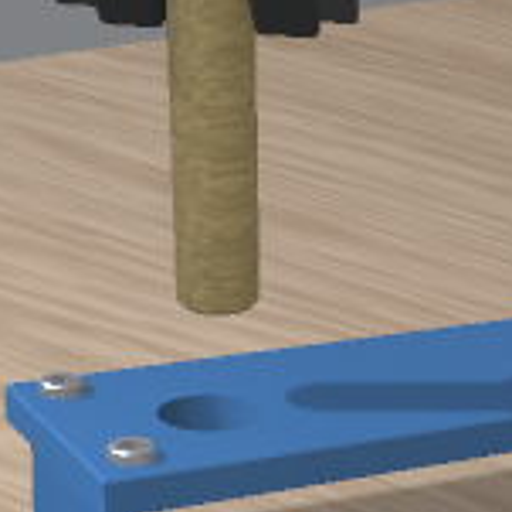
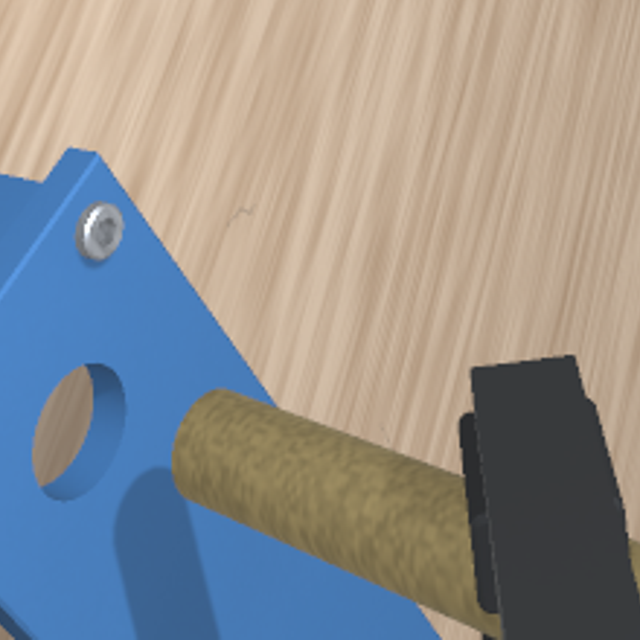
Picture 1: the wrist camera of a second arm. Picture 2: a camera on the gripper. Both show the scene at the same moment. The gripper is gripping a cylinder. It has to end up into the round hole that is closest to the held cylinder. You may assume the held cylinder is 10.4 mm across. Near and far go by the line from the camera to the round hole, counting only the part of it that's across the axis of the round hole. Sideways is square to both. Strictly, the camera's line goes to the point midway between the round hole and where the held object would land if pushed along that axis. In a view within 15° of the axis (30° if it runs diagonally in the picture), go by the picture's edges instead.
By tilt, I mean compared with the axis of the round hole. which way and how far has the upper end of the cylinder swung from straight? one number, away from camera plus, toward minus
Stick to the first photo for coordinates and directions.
-5°
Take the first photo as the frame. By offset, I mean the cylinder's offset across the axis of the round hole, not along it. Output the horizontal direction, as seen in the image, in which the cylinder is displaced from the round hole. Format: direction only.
right
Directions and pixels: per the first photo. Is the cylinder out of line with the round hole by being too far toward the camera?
No
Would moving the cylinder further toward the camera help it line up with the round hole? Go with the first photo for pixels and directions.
Yes
